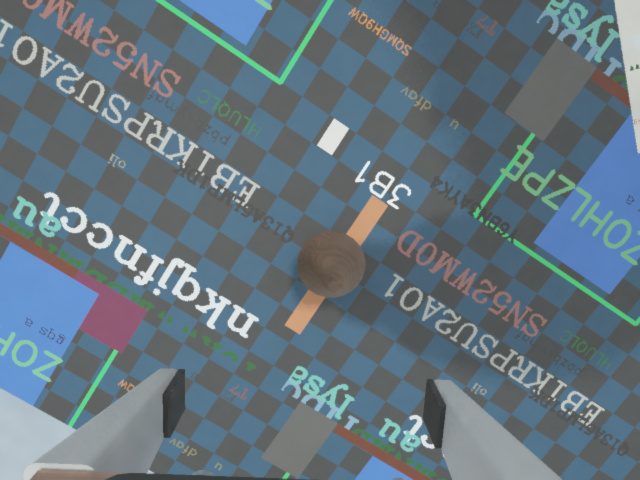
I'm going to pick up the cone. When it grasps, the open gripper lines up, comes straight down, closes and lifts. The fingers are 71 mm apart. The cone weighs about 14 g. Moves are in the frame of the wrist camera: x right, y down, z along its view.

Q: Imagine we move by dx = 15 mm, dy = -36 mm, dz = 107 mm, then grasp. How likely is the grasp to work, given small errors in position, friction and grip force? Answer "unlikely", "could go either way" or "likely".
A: could go either way
